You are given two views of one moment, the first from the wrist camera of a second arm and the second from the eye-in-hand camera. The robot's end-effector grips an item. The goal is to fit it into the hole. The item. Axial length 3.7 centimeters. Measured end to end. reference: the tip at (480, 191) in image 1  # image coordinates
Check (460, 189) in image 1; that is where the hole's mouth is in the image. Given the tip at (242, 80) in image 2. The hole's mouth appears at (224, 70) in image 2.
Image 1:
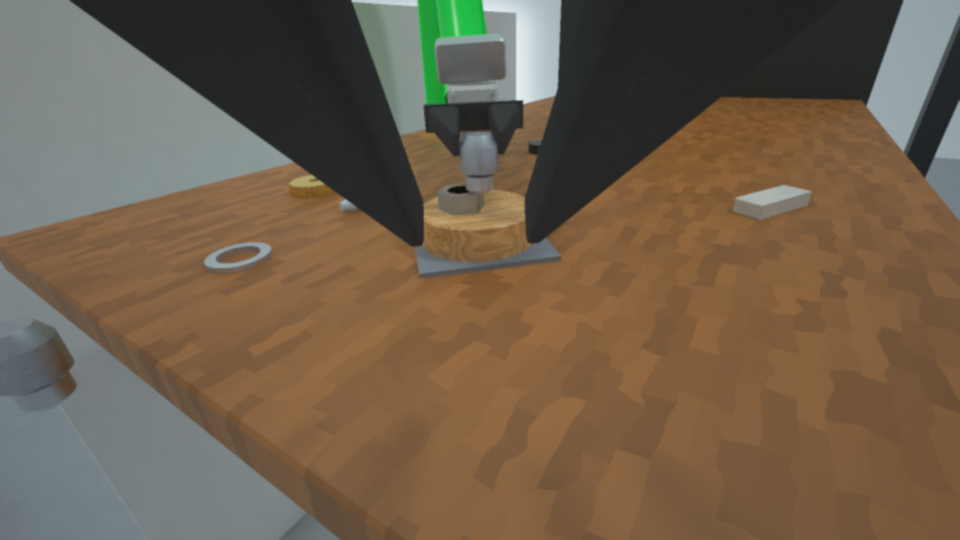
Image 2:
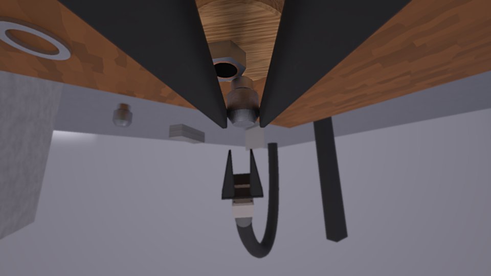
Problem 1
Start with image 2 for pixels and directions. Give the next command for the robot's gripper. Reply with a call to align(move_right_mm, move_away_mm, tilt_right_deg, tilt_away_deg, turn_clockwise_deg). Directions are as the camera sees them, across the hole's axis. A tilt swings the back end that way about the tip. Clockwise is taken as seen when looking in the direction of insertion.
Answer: align(-13.4, -10.8, 0, 2, 0)
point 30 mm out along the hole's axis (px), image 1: (458, 145)
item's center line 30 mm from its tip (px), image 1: (478, 145)
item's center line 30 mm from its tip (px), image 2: (243, 115)
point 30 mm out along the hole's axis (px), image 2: (224, 109)
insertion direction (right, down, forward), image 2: [-0.03, -0.98, 0.21]
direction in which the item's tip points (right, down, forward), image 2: [-0.04, -0.97, 0.23]
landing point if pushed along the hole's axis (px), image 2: (242, 78)
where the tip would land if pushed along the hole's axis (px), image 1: (480, 193)
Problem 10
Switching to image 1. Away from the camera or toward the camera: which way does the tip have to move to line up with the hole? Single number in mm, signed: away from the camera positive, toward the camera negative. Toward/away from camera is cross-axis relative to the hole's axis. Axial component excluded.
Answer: +12
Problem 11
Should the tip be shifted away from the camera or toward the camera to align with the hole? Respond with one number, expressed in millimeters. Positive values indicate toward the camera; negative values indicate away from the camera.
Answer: -12
